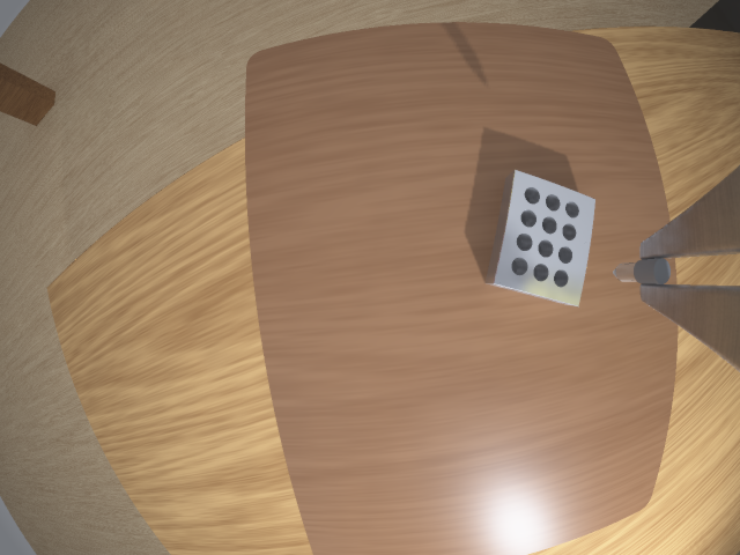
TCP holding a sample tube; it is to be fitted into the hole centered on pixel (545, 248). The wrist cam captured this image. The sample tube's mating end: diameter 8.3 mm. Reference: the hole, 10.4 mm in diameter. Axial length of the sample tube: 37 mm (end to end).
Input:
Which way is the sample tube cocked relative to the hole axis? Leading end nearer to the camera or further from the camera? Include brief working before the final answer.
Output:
If it were straight, the sample tube would be seen about 39° from end-on
It's seen about 34° from end-on
Its rear end leans 39 - 34 = 5° nearer to the camera, so its leading end points further from the camera
Answer: further
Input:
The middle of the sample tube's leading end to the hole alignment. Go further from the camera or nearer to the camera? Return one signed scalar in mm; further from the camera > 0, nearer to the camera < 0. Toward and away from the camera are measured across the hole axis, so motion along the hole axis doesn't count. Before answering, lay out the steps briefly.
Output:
Leading end at (614, 272), hole at (545, 248)
Gap along the axis ≈ 44.0 mm
Pushed straight in, it lands at (571, 273)
Its miss has a component of 22.9 px further from the camera
Scale that way ≈ 1.39 px/mm
Offset = 22.9 / 1.39 = 16.5 mm
Answer: -16.5
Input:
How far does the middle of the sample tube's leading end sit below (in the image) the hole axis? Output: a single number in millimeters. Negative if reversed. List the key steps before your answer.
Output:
Leading end at (614, 272), hole at (545, 248)
Gap along the axis ≈ 44.0 mm
Pushed straight in, it lands at (571, 273)
Its miss has a component of 27.3 px toward the bottom of the picture
Scale that way ≈ 1.69 px/mm
Offset = 27.3 / 1.69 = 16.2 mm
Answer: 16.2
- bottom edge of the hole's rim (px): (546, 257)
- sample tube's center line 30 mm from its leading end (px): (651, 271)
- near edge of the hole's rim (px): (538, 249)
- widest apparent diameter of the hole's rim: 18 px
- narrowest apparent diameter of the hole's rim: 15 px
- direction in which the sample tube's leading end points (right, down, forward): [0.16, 0.00, 0.99]
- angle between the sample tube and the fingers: 9 degrees
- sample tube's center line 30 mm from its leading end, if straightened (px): (655, 271)
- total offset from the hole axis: 23.0 mm
